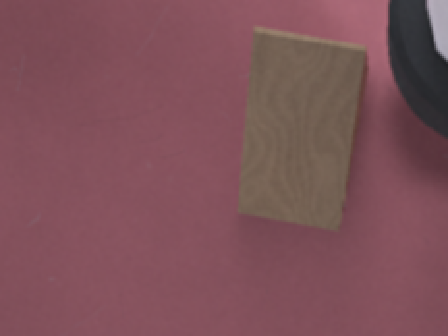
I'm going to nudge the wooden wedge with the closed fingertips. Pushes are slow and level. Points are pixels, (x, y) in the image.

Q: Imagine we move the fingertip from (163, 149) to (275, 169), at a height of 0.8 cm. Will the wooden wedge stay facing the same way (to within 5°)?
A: No.
